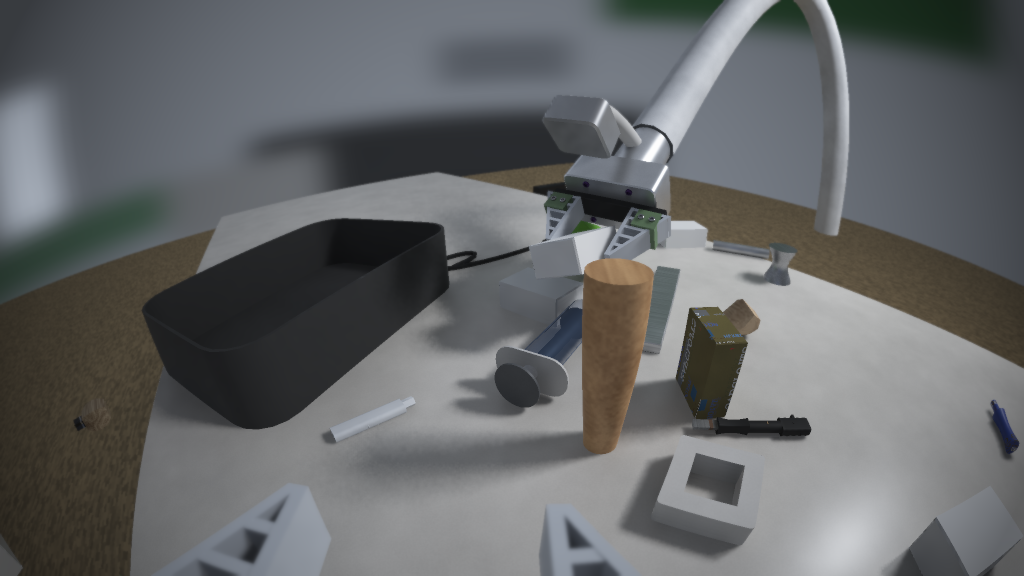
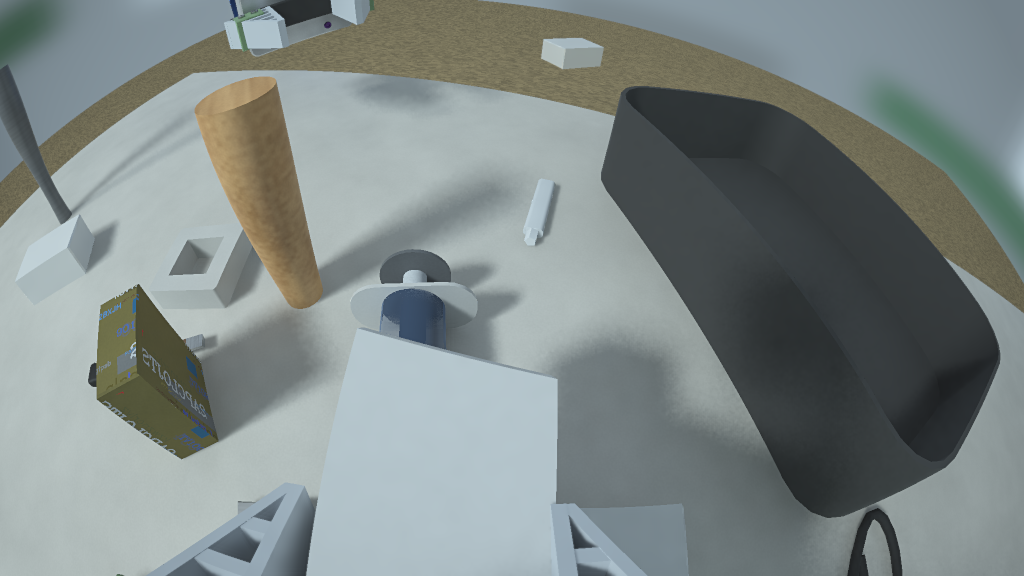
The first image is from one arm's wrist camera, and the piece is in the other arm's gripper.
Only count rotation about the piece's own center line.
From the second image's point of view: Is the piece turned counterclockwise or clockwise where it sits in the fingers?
clockwise
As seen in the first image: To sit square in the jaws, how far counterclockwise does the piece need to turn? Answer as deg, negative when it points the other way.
-22.5
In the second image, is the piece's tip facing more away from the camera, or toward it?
away
